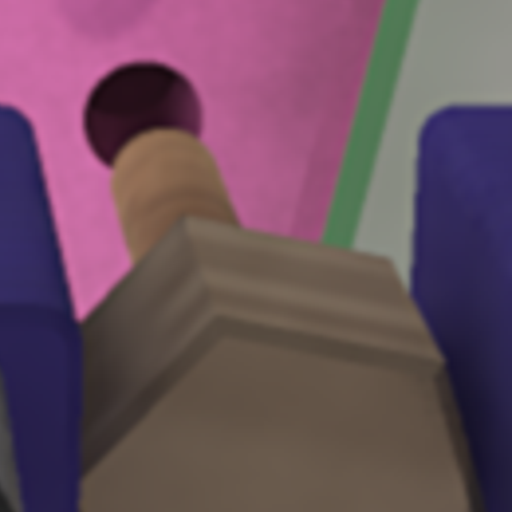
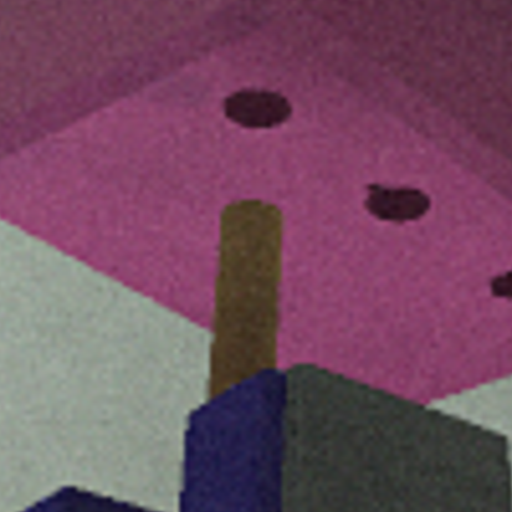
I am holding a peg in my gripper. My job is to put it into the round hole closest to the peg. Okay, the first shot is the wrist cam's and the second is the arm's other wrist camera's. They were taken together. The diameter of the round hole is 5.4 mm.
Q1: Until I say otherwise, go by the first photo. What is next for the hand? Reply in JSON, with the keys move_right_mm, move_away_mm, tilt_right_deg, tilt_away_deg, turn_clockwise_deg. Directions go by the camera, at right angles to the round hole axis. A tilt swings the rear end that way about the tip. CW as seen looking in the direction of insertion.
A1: {"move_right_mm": 0.0, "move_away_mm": -0.1, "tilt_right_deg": 0, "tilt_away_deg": 0, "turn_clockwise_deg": 0}
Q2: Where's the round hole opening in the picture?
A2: (142, 119)
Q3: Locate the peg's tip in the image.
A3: (165, 182)
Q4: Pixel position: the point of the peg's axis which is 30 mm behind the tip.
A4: (247, 427)
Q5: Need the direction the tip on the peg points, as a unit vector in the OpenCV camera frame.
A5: [-0.05, -0.32, 0.95]
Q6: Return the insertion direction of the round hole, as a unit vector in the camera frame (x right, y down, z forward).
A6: [-0.05, -0.32, 0.95]
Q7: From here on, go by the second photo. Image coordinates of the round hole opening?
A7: (257, 108)
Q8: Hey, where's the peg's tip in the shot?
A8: (252, 216)
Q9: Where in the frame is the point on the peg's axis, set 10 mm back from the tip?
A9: (244, 338)
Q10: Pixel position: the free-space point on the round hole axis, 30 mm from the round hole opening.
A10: (233, 477)
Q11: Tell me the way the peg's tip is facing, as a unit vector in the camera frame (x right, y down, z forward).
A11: [0.00, -0.81, 0.58]
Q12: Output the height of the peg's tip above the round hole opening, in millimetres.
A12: 9.7 mm
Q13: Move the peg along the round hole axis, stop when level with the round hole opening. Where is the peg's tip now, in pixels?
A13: (259, 109)
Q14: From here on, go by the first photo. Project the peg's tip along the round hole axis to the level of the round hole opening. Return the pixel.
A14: (144, 122)
